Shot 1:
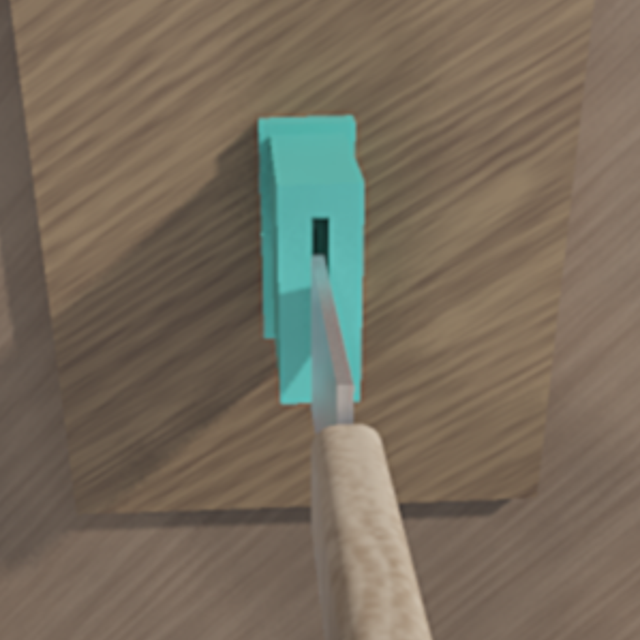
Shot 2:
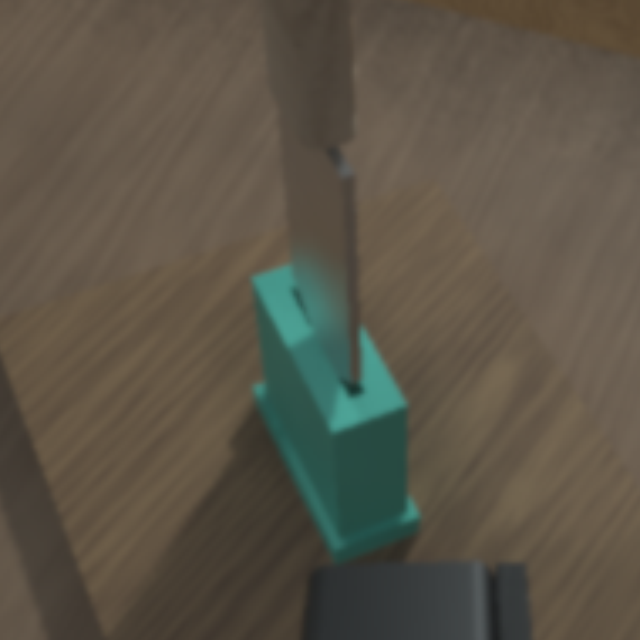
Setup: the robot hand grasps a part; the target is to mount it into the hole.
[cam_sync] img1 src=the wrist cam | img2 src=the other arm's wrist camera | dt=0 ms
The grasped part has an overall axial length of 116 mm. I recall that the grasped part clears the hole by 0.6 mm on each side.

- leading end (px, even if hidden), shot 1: (314, 317)
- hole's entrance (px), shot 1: (320, 298)
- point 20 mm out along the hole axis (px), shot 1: (329, 343)
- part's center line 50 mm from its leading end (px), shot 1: (338, 452)
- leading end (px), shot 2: (328, 353)
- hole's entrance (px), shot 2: (326, 339)
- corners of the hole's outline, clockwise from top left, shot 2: (289, 288), (305, 283), (365, 392), (349, 398)
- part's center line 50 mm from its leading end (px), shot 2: (315, 156)
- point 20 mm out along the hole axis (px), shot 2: (321, 267)
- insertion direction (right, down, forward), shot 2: [-0.04, 0.63, 0.77]
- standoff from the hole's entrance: 0.2 mm
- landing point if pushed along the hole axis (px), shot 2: (328, 354)
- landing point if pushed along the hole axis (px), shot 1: (314, 317)

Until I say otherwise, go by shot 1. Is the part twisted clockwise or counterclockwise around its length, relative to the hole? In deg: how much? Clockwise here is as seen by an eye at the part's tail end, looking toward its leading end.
0°

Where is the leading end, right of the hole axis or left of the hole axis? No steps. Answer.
left

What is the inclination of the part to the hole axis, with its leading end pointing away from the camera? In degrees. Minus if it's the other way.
0

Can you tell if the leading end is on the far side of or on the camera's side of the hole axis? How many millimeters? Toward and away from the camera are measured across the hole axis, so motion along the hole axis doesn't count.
far side, 3.2 mm

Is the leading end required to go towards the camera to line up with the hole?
yes
